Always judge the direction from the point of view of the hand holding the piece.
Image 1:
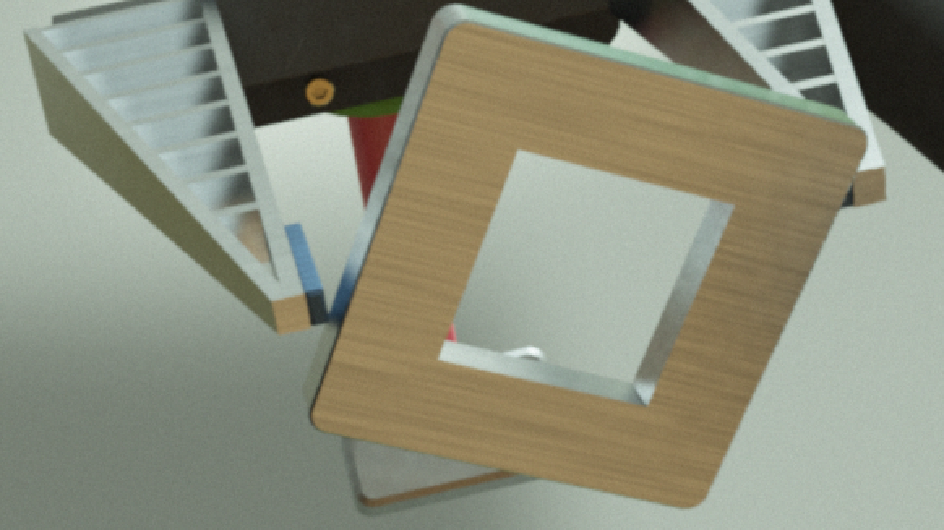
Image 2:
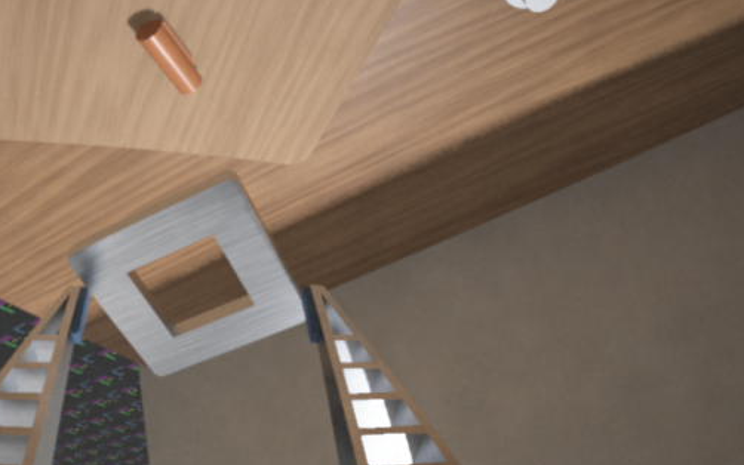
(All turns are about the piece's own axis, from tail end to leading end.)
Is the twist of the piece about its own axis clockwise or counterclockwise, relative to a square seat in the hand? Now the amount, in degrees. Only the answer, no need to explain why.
counterclockwise, 28°
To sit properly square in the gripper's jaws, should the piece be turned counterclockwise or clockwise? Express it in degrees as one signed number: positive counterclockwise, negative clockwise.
-28
